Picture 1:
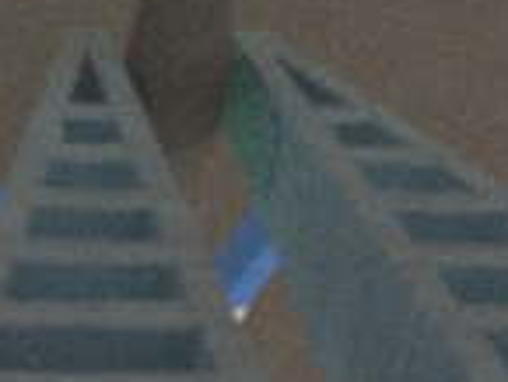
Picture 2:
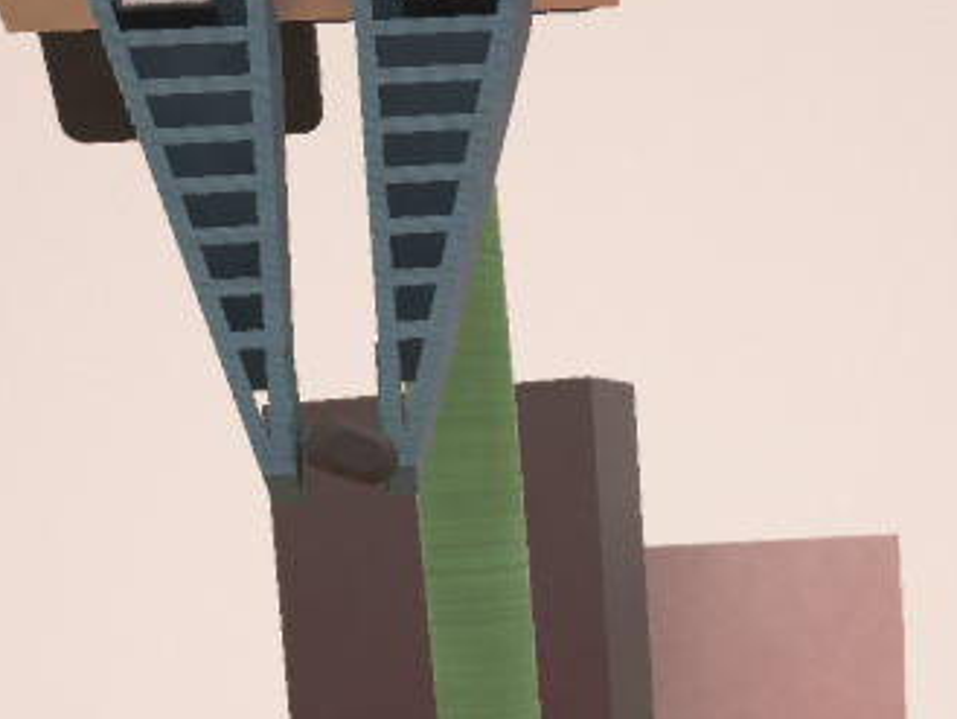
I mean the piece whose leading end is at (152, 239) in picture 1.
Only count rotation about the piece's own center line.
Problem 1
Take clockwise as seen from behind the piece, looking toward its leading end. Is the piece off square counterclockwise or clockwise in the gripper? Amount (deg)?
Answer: Counterclockwise, 23°

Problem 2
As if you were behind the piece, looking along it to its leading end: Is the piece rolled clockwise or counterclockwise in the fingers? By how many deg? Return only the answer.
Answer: Counterclockwise, 23°
